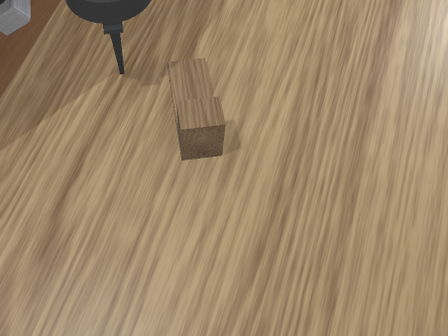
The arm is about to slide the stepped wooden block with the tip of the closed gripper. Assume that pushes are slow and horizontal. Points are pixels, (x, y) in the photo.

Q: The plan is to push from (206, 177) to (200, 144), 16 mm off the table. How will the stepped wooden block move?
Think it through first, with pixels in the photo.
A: In the photo, it goes mostly up.
The center of mass is at (197, 117).
The push's line passes through the center of mass.
Pushing up, through the center of mass, slides it with almost no turn.
Answer: It slides along with almost no turn.
